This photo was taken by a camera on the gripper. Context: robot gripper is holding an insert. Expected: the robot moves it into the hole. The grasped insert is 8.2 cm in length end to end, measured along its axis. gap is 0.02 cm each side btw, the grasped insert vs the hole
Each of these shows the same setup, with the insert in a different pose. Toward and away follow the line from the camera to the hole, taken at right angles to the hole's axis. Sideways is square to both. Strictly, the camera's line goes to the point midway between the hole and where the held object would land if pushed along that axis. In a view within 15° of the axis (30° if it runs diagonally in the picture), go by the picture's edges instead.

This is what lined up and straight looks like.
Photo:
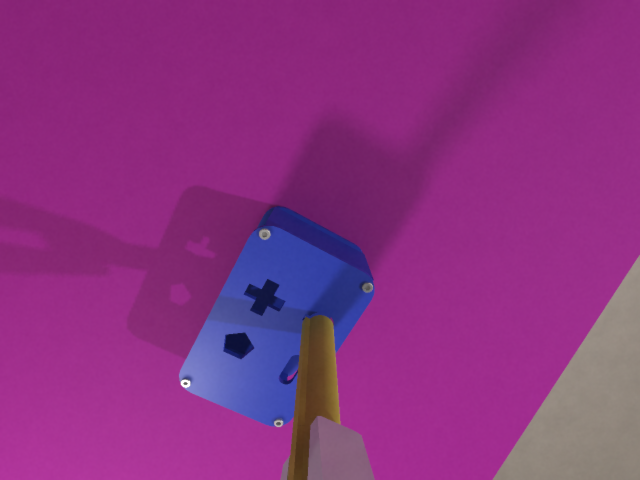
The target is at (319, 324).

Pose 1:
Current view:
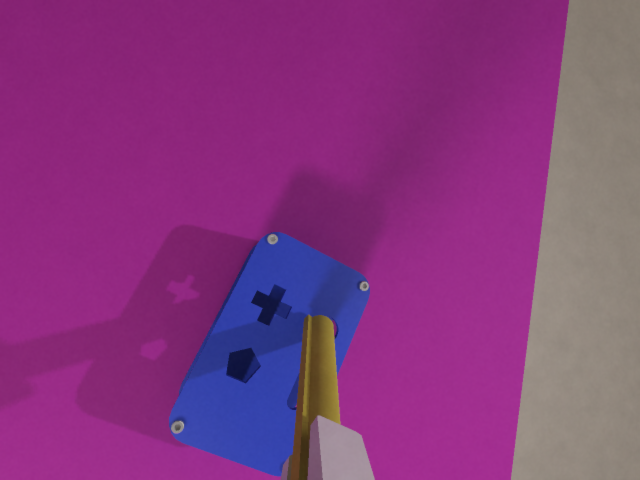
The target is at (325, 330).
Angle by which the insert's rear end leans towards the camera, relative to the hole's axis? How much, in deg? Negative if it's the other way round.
4
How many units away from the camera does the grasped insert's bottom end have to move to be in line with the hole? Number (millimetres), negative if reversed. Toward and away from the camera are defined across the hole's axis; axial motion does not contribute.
5.0
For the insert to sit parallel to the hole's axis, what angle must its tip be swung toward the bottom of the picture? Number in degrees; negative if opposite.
29
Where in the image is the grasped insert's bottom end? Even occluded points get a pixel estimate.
(319, 326)
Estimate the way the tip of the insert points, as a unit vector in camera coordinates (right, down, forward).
[0.00, -0.30, 0.95]

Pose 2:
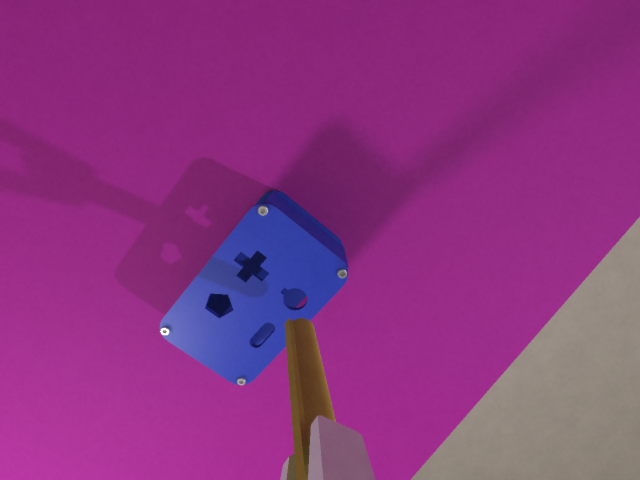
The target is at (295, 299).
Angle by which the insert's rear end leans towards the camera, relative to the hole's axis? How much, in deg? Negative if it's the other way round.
2
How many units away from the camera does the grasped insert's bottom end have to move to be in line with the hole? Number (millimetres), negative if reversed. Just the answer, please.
-2.1
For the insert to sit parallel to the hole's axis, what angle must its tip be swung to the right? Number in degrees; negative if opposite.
8
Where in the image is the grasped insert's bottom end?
(300, 329)
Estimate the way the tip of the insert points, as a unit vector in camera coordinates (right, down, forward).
[-0.14, -0.29, 0.95]

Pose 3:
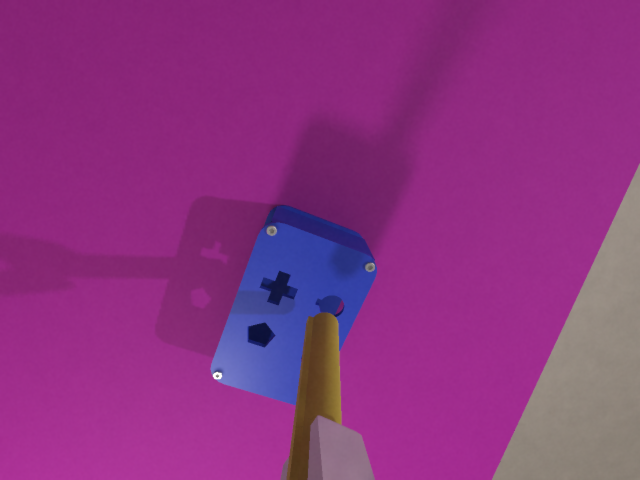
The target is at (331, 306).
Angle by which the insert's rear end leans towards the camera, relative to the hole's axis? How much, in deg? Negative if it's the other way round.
-1
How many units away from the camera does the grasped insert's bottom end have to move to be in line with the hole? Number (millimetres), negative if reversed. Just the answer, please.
1.8
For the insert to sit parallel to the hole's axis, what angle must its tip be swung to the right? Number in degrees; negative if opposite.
-4
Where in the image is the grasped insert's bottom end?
(324, 323)
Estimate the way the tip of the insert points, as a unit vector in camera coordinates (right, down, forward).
[0.03, -0.32, 0.95]

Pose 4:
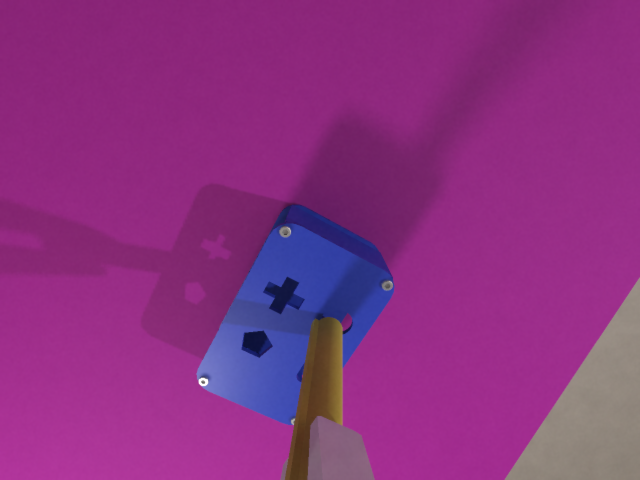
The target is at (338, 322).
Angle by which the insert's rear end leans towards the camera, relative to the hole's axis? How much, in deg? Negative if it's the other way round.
1
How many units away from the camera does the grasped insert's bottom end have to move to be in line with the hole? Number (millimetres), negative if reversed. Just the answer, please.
-1.8
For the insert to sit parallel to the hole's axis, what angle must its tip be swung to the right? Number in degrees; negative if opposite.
-4
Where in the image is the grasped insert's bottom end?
(328, 328)
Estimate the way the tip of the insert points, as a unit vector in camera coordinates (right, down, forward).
[0.07, -0.28, 0.96]

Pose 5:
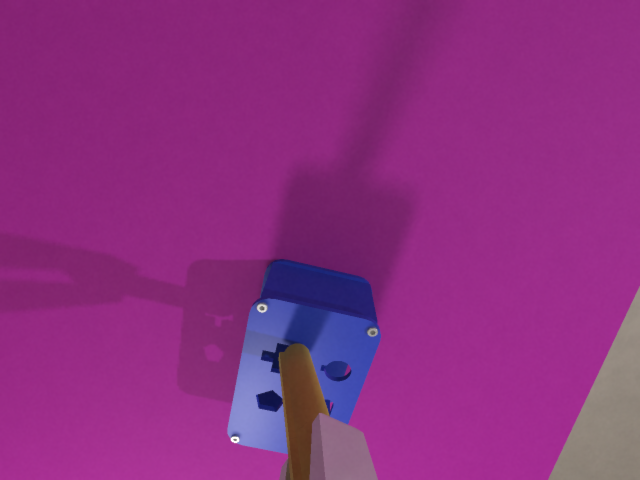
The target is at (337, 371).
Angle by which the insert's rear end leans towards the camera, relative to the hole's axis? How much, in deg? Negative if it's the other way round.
18
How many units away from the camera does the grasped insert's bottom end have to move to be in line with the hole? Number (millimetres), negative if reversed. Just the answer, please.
10.8
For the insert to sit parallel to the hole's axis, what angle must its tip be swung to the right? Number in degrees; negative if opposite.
10
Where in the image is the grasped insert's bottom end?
(296, 356)
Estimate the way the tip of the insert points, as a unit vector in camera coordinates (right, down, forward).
[-0.16, -0.10, 0.98]

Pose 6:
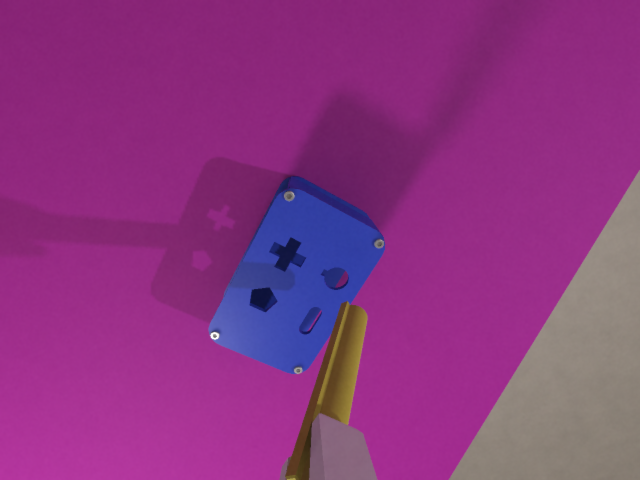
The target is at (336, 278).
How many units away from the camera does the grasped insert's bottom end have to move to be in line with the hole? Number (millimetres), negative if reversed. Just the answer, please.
-6.2
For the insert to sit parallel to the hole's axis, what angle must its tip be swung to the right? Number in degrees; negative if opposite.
-17
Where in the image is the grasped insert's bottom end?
(353, 316)
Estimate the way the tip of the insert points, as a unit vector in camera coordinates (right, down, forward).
[0.23, -0.38, 0.90]

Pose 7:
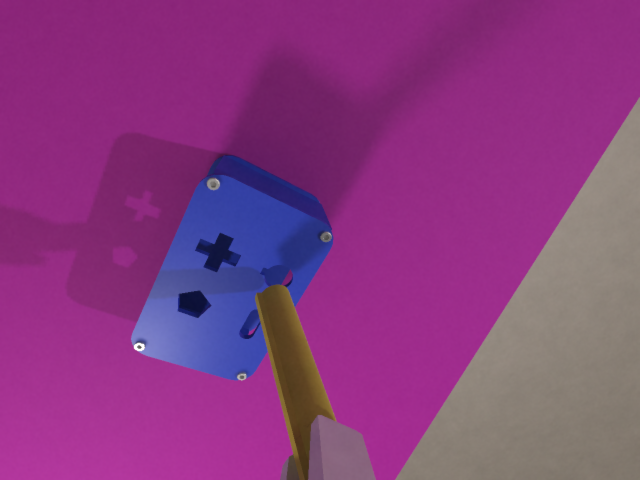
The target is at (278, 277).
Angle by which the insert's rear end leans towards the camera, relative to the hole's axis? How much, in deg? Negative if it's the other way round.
-11
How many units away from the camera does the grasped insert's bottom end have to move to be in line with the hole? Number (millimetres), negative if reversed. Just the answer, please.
-2.1
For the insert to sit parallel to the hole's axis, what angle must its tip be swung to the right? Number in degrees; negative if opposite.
11
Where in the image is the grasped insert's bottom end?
(274, 295)
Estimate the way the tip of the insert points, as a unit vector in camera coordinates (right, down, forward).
[-0.32, -0.56, 0.77]
